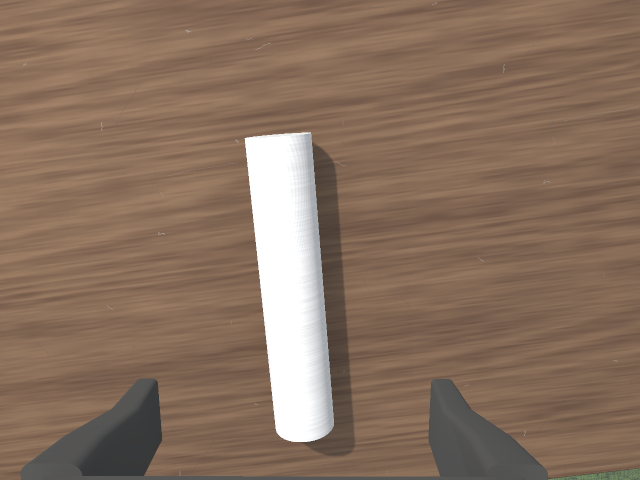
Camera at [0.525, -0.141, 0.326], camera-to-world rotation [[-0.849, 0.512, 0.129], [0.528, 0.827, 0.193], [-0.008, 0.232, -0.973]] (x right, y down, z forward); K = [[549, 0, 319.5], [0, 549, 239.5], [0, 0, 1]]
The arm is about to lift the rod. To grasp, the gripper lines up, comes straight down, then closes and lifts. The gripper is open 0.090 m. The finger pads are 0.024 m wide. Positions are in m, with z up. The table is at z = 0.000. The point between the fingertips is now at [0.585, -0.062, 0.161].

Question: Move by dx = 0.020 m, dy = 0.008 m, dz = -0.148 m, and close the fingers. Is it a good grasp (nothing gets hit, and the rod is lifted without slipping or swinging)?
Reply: Yes
